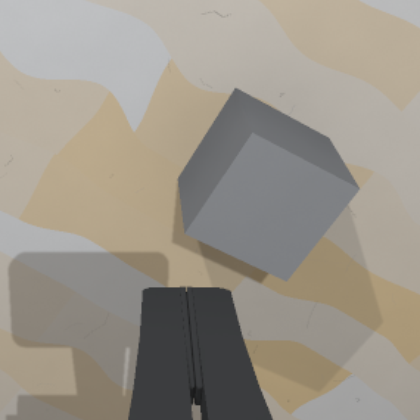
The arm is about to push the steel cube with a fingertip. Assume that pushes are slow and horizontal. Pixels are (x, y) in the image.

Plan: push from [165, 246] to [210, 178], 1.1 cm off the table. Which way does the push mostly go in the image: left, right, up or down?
up

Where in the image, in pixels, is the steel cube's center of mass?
[260, 183]

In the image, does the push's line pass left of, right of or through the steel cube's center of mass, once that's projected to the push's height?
Left of it

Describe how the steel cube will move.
It slides, and turns clockwise by about 10° (seen from above).
